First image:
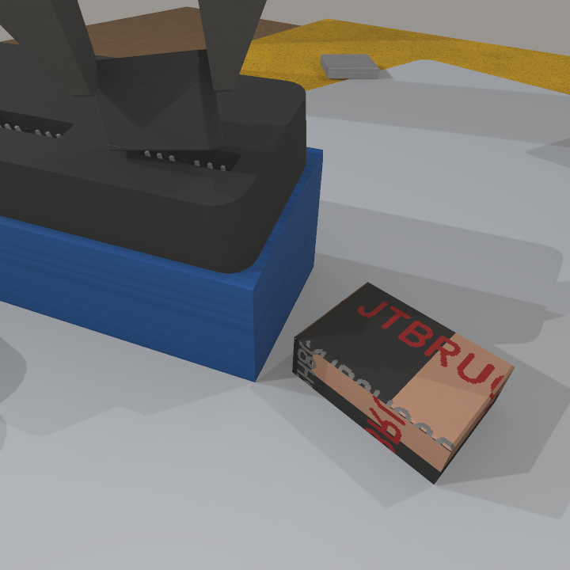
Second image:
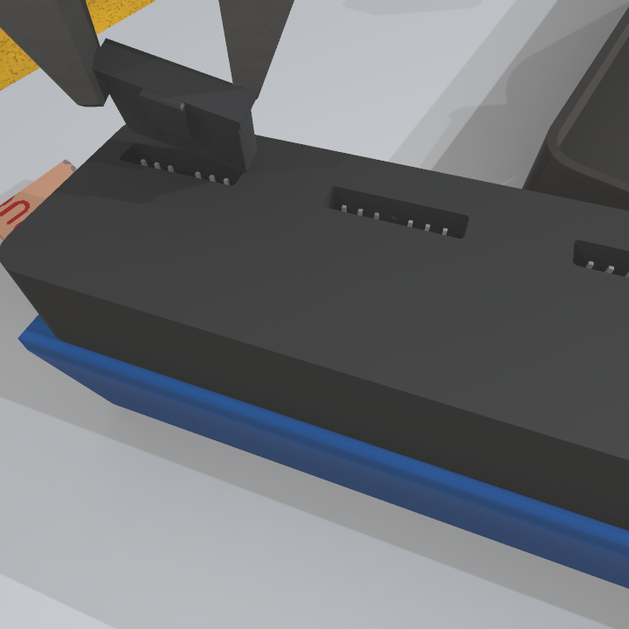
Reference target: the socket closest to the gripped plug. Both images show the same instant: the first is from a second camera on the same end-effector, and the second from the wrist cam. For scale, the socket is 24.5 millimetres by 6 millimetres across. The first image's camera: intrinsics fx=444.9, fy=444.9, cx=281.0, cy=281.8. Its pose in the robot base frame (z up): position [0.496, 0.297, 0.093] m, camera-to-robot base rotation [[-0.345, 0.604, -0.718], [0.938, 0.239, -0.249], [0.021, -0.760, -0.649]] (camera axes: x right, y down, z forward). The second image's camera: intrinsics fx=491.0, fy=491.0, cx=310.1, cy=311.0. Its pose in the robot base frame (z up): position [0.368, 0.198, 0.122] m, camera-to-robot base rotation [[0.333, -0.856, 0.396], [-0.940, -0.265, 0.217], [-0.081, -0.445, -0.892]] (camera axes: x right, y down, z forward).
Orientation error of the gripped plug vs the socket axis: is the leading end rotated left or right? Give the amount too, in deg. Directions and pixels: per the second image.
right, 5°
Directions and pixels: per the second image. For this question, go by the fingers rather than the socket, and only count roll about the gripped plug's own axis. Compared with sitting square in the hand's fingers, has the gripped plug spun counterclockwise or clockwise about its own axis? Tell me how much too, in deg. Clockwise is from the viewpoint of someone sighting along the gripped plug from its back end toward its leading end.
clockwise, 23°
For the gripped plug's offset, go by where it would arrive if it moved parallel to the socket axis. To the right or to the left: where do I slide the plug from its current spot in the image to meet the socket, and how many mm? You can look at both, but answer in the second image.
To the left, 3.0 mm
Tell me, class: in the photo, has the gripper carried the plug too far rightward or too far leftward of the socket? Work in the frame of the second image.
It has carried it too far rightward.
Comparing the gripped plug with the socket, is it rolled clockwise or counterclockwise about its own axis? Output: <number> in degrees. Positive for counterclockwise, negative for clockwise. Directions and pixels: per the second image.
-1
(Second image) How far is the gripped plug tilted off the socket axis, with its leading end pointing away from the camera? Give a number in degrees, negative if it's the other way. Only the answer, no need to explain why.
24
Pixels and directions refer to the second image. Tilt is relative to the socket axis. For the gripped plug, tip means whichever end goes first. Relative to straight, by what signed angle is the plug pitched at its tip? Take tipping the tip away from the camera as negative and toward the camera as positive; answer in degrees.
-24°
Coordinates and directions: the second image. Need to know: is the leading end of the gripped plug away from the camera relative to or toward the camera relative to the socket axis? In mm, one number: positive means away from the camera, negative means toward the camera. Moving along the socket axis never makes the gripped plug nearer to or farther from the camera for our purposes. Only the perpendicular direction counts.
2.0
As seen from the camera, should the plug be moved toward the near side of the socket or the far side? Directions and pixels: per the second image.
near
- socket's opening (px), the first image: (182, 152)
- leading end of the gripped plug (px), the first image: (164, 148)
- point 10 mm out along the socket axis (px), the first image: (170, 107)
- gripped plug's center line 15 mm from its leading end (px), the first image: (148, 63)
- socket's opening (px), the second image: (181, 163)
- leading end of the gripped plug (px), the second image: (193, 140)
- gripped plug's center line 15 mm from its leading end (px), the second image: (173, 85)
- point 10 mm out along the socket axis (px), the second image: (169, 114)
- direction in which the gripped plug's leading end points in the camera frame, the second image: [-0.03, 0.23, 0.97]
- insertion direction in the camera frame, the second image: [0.01, 0.61, 0.79]
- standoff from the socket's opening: 3.1 mm
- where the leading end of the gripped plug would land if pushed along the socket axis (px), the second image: (196, 154)
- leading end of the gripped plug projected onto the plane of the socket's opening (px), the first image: (168, 161)
